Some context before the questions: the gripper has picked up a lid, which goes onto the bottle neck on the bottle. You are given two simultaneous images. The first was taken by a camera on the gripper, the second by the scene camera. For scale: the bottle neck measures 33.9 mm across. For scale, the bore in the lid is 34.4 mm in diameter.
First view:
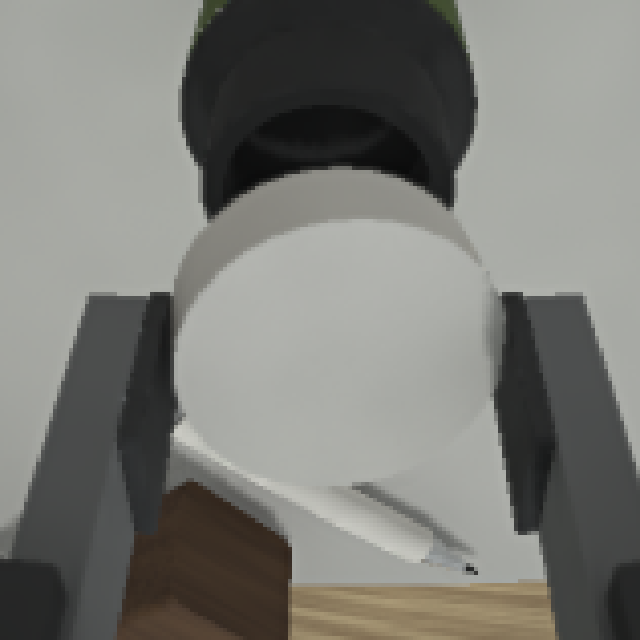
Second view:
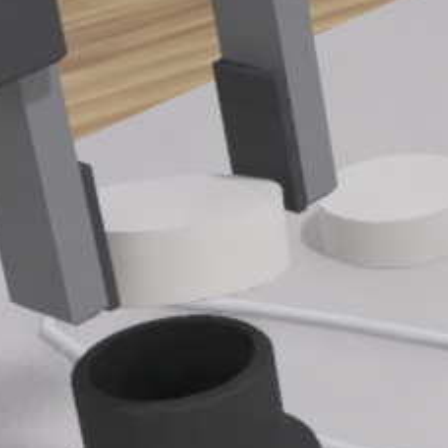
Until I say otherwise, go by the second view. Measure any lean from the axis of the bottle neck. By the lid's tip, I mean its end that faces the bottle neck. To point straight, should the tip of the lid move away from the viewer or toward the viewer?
away

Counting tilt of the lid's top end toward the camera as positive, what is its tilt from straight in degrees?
-11.0°

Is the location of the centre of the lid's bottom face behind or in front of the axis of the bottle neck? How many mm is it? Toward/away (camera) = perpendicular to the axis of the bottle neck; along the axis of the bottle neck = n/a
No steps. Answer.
3.5 mm in front

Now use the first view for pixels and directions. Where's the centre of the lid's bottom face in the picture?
(328, 305)

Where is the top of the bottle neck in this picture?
(327, 196)

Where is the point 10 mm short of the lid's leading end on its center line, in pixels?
(341, 353)

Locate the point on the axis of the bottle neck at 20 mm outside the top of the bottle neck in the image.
(326, 294)

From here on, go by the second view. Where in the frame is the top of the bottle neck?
(171, 360)

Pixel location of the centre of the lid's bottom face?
(174, 275)

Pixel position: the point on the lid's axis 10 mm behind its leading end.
(166, 215)

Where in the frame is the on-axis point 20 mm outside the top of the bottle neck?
(152, 252)

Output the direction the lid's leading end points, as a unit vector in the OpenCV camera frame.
[0.08, 0.95, 0.30]

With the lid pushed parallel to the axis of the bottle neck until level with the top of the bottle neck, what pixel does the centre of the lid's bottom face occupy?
(190, 366)

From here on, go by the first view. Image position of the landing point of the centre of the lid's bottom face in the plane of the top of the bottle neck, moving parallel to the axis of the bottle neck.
(328, 223)

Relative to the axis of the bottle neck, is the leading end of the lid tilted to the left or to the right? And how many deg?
8.7° left
